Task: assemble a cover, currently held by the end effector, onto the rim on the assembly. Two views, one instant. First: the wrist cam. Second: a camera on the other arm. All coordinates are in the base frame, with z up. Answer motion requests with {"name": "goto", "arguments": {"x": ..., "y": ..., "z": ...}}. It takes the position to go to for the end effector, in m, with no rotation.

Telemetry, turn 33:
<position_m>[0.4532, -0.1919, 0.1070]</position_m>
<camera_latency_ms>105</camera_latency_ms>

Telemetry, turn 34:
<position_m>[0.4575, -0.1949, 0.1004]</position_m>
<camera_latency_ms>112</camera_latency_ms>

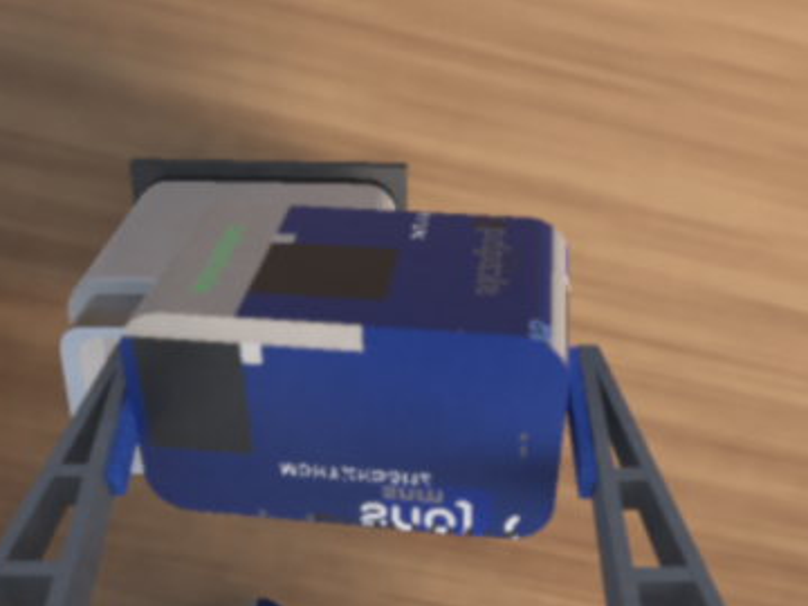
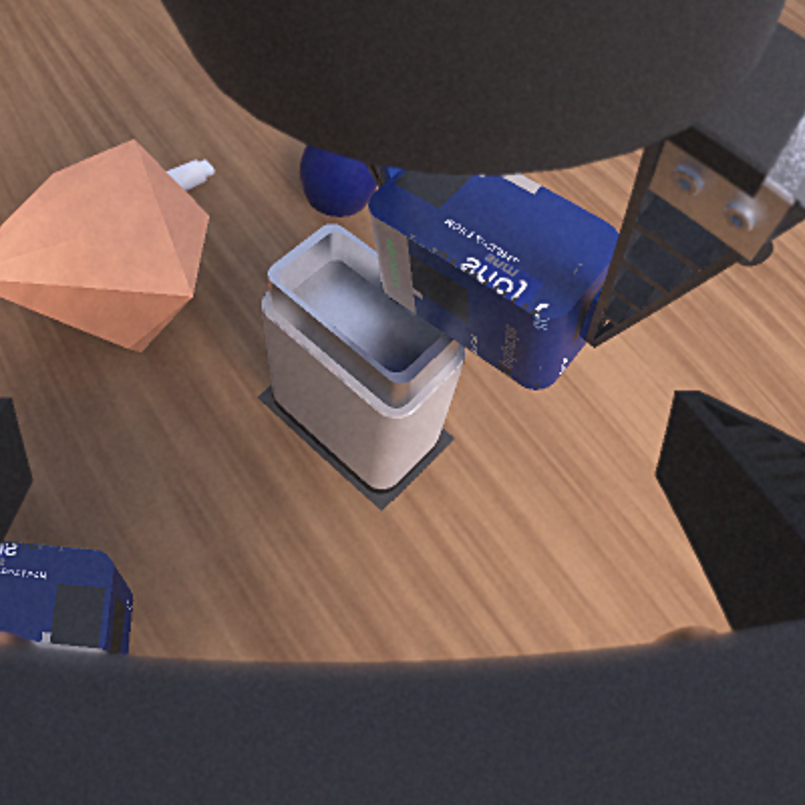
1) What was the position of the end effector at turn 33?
[0.4532, -0.1919, 0.1070]
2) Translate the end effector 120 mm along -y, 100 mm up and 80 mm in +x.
{"name": "goto", "arguments": {"x": 0.5375, "y": -0.3149, "z": 0.2004}}
